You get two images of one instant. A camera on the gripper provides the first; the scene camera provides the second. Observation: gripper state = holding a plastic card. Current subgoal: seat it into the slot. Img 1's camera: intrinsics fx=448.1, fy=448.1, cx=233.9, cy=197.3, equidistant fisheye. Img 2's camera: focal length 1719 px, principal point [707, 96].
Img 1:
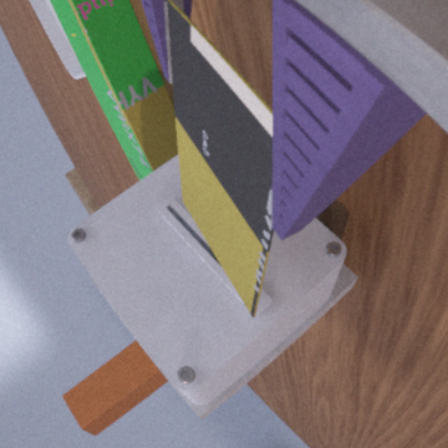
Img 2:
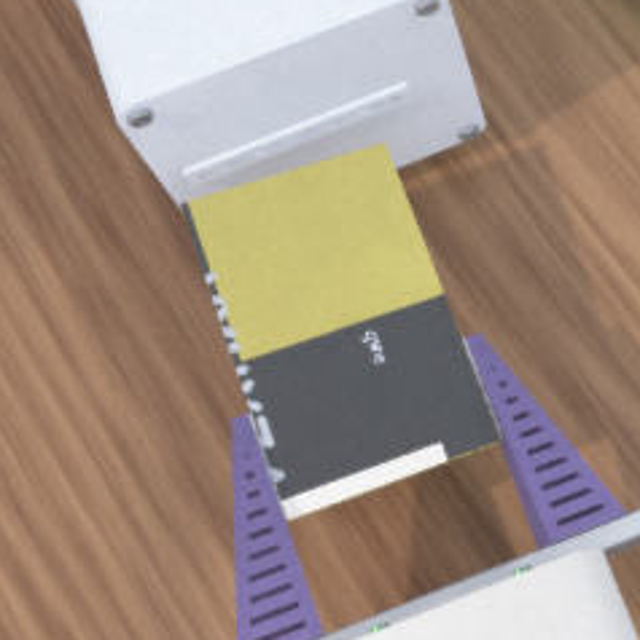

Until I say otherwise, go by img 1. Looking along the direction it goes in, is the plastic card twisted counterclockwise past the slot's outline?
No.
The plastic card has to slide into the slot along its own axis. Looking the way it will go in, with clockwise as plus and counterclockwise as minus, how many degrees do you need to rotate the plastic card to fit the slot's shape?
-12°
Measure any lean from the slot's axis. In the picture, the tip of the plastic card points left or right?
left
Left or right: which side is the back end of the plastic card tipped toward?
Right
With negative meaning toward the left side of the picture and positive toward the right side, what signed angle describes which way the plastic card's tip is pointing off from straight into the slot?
-6°
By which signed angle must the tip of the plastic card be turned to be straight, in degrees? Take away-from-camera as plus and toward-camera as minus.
+2°
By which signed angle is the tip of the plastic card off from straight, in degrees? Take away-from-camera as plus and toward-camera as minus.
-2°
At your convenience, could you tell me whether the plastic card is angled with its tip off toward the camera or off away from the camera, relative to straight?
Toward
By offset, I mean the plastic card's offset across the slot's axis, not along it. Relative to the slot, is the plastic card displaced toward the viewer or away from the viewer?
Toward the viewer
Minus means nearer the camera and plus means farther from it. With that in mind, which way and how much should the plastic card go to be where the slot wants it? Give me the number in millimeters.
+6.8 mm
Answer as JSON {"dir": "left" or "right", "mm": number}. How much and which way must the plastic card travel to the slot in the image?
{"dir": "left", "mm": 1.9}
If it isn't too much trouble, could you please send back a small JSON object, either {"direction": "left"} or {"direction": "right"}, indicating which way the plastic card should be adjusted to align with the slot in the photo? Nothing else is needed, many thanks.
{"direction": "left"}
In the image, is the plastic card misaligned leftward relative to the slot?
No
